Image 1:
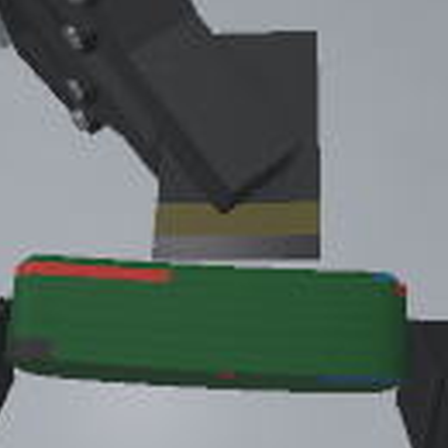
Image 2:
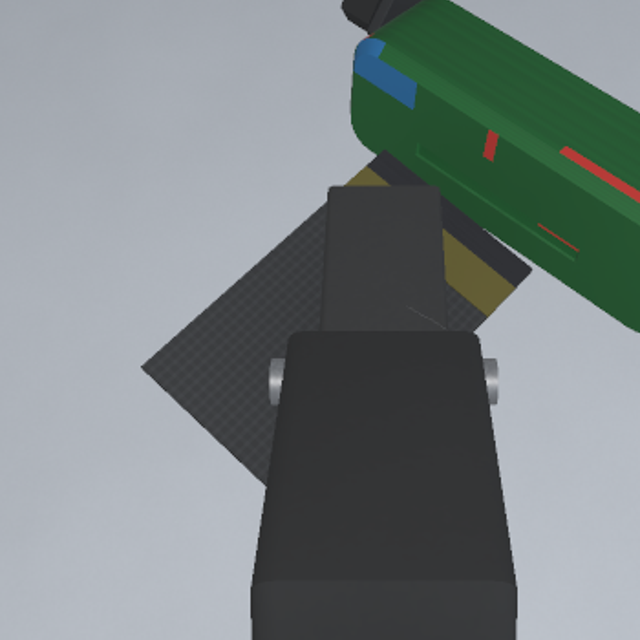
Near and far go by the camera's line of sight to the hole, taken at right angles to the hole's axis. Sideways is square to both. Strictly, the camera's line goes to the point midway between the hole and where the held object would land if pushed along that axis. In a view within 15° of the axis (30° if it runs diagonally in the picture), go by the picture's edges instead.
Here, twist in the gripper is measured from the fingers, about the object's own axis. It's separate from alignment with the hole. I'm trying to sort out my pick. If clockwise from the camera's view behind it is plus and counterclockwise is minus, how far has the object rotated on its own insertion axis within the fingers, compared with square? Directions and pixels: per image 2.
14°

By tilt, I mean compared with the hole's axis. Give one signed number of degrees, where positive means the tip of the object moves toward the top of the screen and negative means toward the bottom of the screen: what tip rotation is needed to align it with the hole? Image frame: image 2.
-3

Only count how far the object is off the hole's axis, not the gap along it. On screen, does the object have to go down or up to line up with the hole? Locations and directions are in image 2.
Down

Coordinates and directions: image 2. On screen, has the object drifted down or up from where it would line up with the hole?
Up

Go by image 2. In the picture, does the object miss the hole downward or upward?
It misses upward in the picture.

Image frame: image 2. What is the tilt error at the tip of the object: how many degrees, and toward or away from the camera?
8° toward the camera

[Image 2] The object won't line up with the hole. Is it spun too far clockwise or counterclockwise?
It's spun 8° too far clockwise.

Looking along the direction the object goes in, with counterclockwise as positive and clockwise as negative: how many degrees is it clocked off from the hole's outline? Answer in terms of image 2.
-8°

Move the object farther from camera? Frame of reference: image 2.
No
